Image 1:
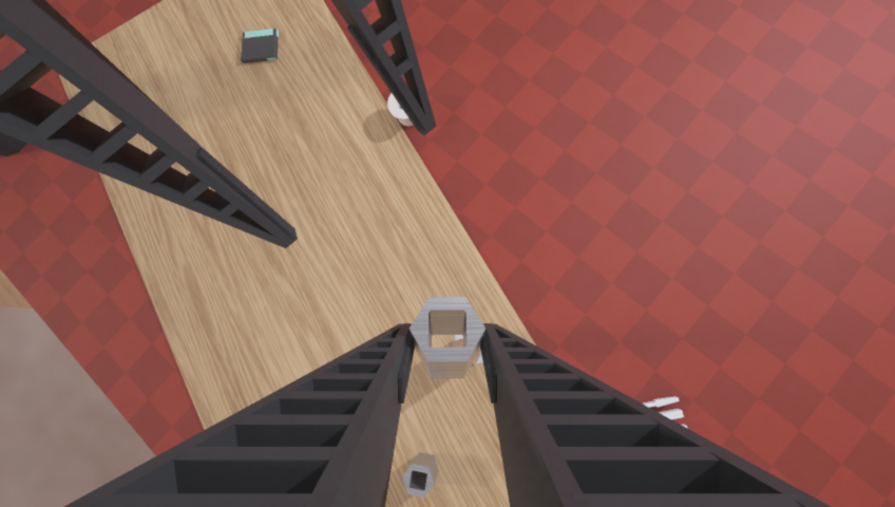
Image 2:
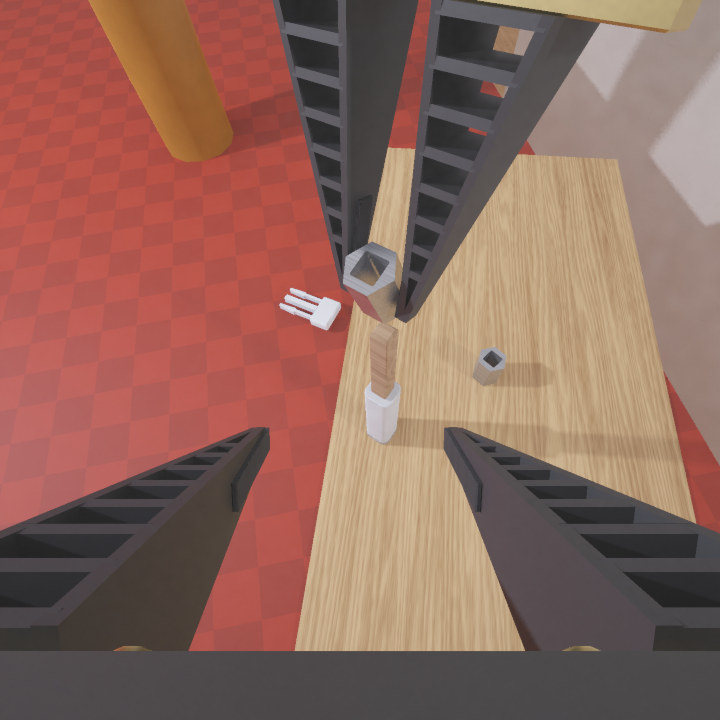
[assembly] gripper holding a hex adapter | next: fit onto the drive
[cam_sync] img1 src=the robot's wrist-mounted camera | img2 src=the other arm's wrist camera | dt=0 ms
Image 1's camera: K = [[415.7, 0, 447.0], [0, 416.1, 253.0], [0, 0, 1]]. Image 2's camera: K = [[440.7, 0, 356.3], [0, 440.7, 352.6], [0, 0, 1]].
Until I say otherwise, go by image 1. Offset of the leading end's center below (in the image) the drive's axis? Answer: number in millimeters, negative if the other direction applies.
-2.7

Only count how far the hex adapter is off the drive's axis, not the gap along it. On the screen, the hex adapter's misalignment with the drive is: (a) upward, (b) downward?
(a) upward

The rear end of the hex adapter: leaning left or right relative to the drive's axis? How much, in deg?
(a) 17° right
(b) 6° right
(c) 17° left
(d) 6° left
b

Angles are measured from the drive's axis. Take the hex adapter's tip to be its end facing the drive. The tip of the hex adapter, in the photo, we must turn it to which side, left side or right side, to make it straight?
right

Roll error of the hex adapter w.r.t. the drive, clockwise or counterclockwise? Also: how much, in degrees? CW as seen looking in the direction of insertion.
Clockwise, 2°

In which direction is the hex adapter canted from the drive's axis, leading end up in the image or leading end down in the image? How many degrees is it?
Down, 16°

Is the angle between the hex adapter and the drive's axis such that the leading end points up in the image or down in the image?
Down
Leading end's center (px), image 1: (447, 350)
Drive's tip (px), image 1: (462, 354)
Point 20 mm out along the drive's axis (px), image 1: (458, 357)
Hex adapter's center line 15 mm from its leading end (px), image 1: (447, 337)
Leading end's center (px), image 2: (386, 299)
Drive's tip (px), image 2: (384, 331)
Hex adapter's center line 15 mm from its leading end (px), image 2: (376, 281)
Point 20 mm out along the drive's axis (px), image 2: (384, 304)
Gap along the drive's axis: 28.1 mm
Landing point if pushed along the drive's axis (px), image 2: (385, 338)
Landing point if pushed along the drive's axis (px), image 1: (455, 346)

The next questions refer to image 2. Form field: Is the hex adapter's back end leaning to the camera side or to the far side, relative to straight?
The back end leans 10° to the camera side.

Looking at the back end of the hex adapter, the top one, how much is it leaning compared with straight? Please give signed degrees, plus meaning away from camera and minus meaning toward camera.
-10°
